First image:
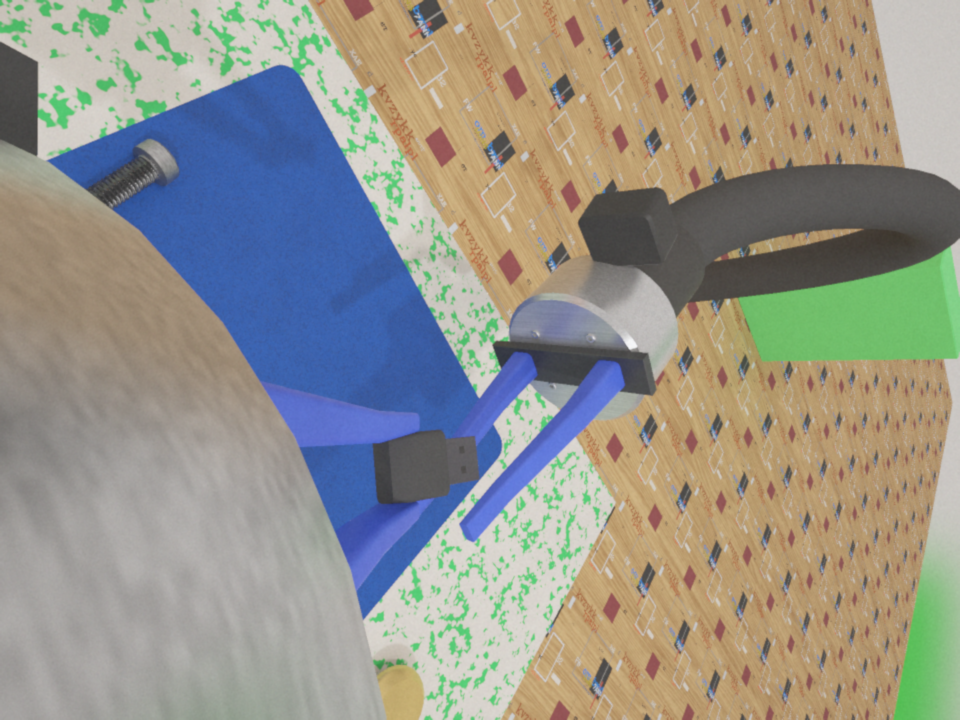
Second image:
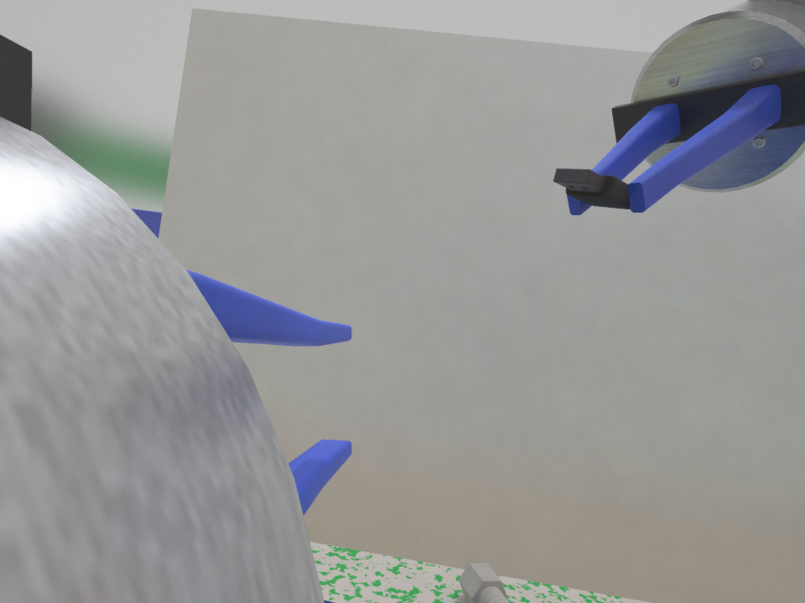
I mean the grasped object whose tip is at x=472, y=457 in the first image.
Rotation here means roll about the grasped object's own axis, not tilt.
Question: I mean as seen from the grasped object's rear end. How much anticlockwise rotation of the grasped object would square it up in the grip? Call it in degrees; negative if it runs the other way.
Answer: -8

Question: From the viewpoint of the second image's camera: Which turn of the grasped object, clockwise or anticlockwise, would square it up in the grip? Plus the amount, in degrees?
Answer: anticlockwise, 8°

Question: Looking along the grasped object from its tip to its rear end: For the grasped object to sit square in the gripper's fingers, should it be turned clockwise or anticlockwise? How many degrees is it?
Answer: anticlockwise, 8°
